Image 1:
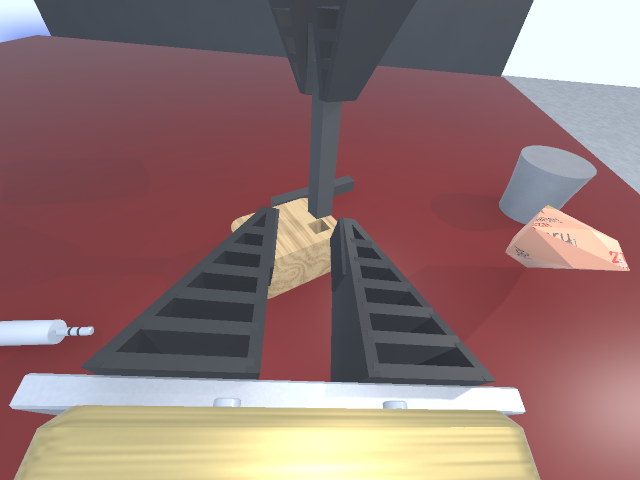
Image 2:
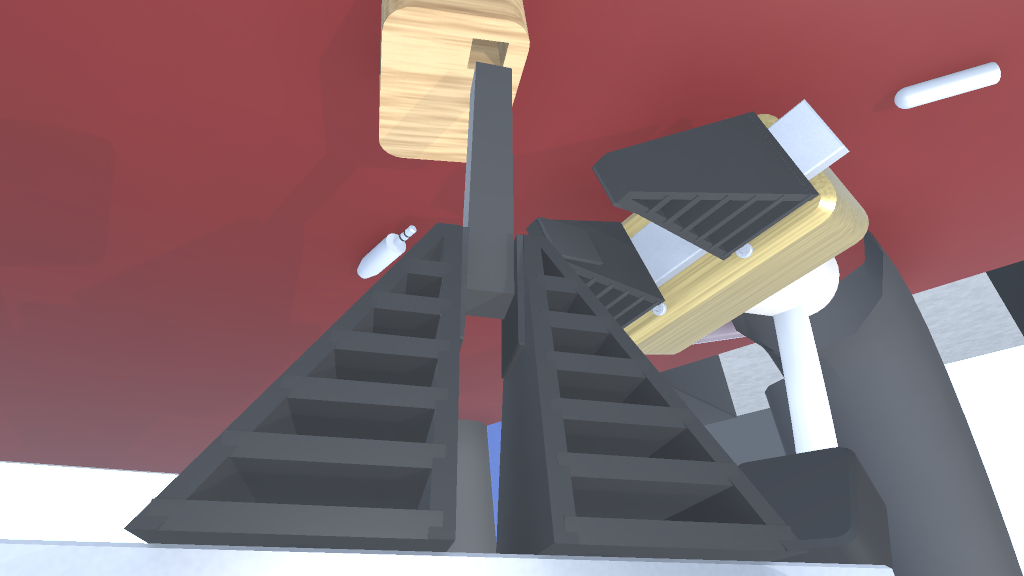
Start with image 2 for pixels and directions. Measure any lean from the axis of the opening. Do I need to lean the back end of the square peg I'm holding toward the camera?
No.

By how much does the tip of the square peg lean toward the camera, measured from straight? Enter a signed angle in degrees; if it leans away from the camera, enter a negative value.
-6°

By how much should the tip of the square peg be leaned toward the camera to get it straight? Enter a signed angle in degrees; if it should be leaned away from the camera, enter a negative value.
6°

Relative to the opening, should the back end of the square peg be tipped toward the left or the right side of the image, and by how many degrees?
Toward the right side, 5 degrees
